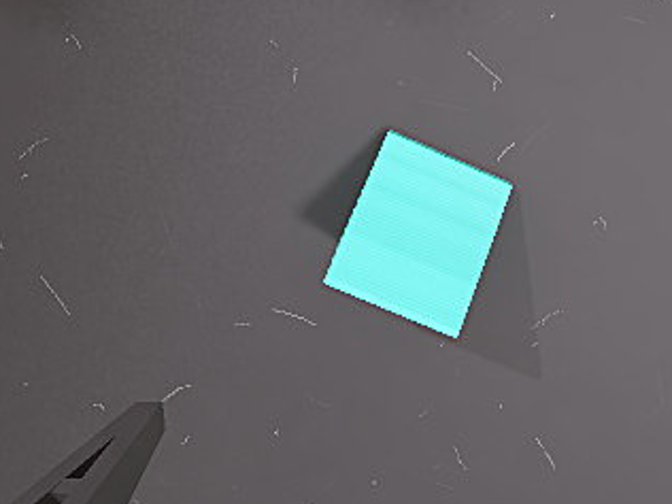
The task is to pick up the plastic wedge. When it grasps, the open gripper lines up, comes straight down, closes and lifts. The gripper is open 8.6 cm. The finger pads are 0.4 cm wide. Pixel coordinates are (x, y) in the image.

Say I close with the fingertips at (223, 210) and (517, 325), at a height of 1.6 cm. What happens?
It's held firmly, and lifts cleanly.
